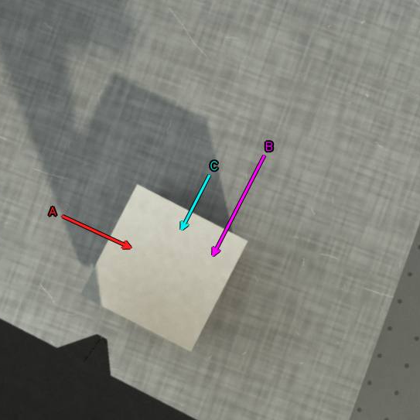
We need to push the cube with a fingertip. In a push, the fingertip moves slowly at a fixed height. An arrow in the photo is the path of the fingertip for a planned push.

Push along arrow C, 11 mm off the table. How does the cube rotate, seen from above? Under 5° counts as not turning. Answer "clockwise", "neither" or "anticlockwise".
neither
